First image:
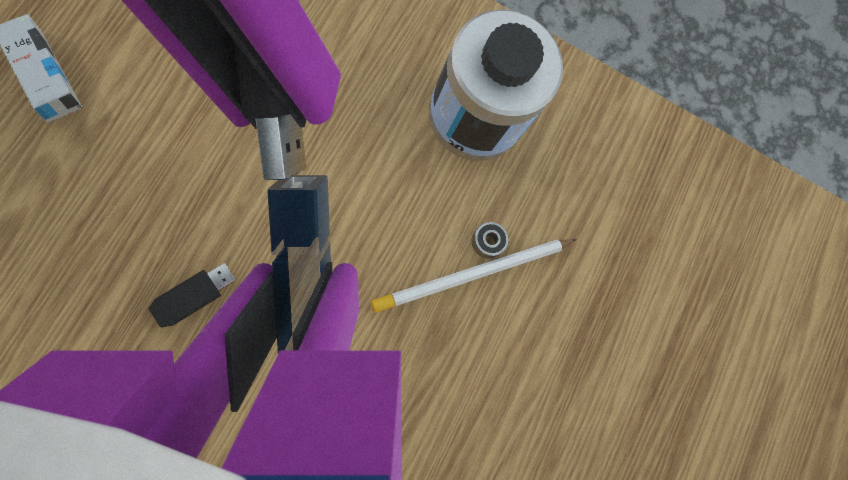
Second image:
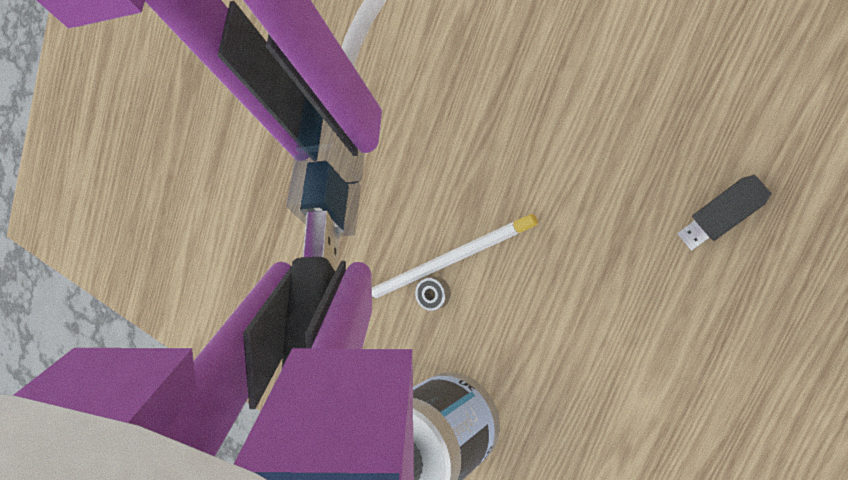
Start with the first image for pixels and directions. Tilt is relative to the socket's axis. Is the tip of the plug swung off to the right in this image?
Yes.

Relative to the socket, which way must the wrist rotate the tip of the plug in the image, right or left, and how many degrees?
Left, 4 degrees

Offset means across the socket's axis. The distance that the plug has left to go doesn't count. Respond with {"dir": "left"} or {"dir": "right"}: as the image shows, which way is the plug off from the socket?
{"dir": "left"}

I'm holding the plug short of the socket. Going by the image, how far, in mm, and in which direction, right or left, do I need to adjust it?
3 mm, right

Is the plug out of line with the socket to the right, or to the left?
left

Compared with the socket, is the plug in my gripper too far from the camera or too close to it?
It's too close to the camera.

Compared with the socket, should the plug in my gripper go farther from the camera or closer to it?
It should go farther from the camera.

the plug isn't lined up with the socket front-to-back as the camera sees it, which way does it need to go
back, away from the camera
